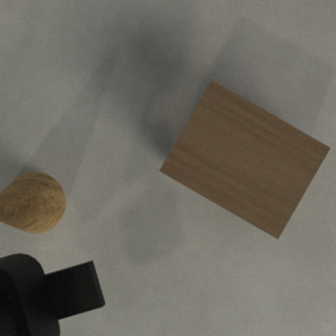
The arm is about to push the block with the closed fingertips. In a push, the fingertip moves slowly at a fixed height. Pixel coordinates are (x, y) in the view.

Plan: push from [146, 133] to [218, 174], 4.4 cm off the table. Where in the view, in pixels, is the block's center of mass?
[241, 160]

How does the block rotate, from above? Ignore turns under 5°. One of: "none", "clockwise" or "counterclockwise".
counterclockwise
